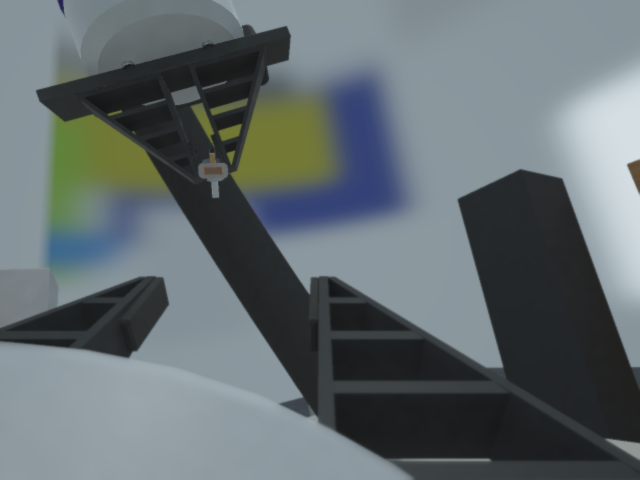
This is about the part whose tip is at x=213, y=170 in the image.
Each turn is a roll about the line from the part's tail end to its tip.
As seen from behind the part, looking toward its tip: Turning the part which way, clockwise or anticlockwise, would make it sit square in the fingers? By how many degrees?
clockwise, 17°
